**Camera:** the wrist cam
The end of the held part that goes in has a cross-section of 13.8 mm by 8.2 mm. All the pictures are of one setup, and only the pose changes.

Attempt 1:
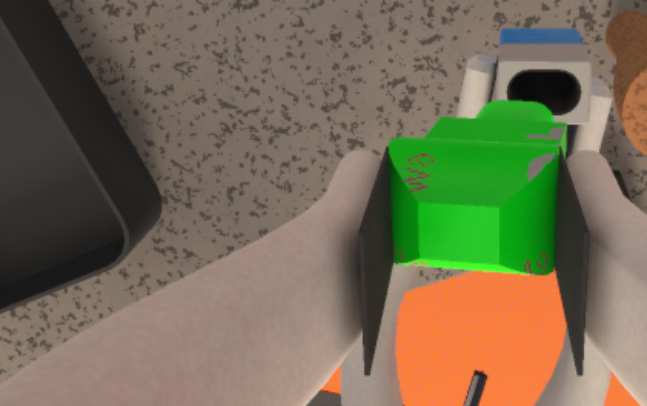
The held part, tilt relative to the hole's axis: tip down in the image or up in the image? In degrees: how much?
1.8° up

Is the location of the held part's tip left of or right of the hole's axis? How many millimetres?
5.4 mm left

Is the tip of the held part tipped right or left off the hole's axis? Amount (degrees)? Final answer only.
8.4° right
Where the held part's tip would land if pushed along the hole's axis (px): (517, 91)

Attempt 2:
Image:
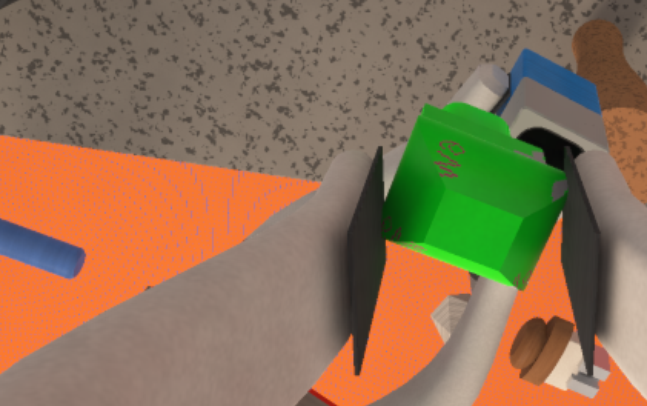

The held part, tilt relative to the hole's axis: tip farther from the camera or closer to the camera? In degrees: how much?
5.9° farther

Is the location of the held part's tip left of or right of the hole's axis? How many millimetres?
14.6 mm left

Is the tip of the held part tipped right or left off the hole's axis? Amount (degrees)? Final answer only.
2.9° left
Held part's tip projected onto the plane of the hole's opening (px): (474, 118)

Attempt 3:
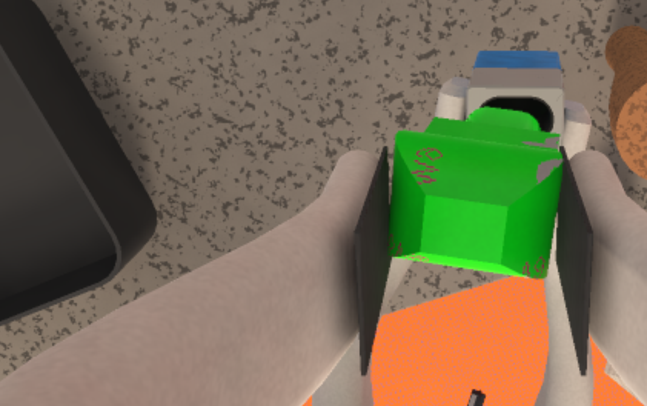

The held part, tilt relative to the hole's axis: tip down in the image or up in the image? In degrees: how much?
0.2° down

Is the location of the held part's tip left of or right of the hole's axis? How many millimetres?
1.9 mm left

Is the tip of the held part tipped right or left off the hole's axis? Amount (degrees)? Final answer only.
4.1° right
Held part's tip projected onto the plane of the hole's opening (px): (505, 112)

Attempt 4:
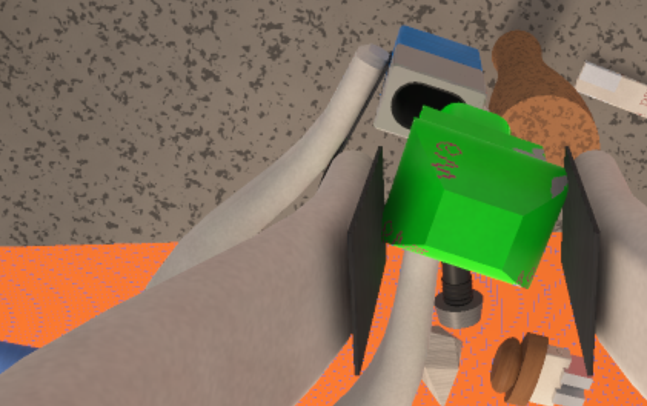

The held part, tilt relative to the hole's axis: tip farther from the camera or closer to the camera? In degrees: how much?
2.0° farther

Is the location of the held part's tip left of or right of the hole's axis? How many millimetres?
8.0 mm right

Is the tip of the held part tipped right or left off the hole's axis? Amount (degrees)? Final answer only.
1.9° right
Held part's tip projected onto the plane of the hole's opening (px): (472, 115)

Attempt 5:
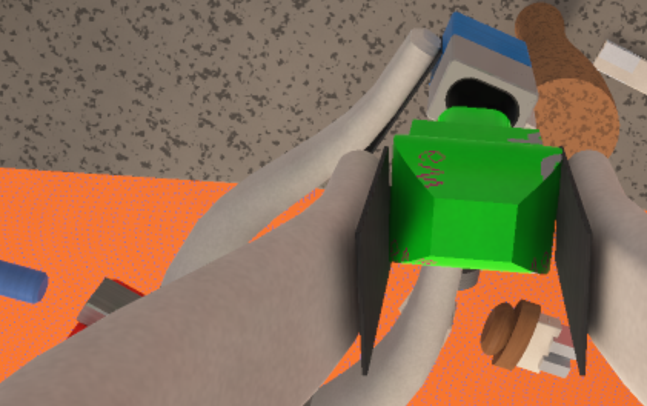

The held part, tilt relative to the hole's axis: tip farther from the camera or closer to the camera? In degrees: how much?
5.3° farther

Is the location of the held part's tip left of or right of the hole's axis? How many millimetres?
1.9 mm left

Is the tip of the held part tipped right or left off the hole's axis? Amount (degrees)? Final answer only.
0.4° right
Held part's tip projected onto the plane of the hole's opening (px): (472, 102)

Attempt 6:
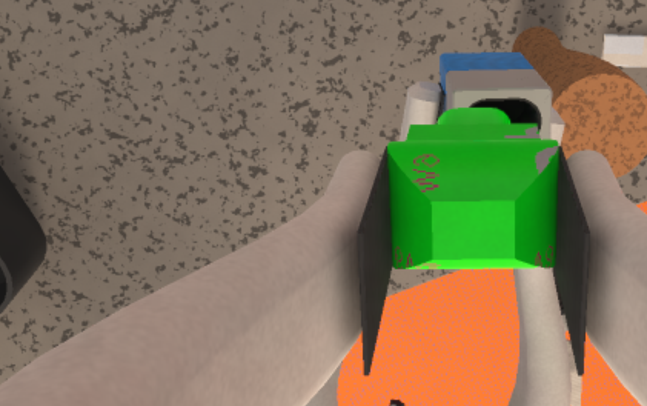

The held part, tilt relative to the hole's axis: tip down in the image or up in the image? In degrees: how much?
0.3° up

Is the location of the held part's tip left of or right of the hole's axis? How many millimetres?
6.1 mm left

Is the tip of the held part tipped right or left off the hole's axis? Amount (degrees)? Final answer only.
5.4° right
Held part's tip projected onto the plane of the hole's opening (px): (470, 117)

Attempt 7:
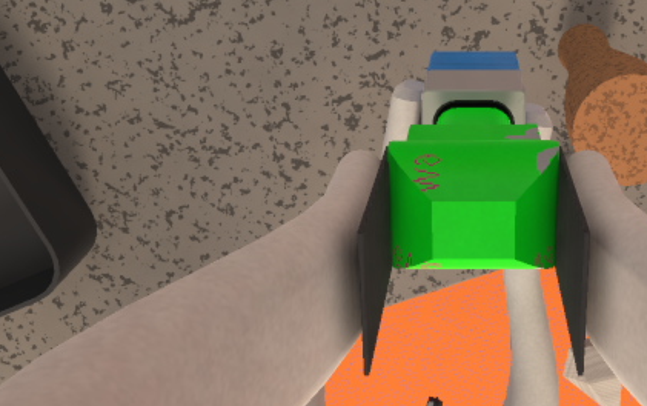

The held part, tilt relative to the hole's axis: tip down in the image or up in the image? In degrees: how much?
0.0°

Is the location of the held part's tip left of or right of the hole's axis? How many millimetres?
0.0 mm

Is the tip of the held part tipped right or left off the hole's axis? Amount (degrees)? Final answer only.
0.0°
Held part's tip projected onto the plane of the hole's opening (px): (473, 125)
